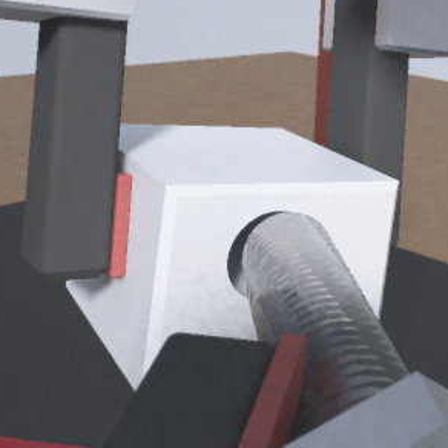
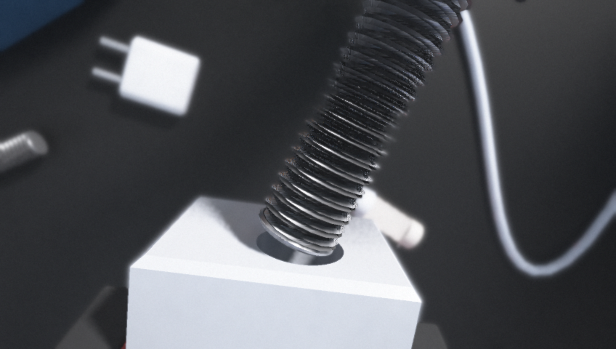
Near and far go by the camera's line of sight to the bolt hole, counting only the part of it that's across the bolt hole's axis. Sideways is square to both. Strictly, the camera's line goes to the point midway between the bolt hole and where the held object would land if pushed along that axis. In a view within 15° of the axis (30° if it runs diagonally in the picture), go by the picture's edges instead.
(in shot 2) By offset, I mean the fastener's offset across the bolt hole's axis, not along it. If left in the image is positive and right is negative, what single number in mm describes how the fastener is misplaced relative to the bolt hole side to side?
+1.3 mm
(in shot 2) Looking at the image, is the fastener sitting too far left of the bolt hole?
Yes
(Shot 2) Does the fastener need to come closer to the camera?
No.
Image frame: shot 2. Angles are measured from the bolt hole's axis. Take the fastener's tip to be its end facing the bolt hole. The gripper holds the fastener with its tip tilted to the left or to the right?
The tip is tilted to the left.
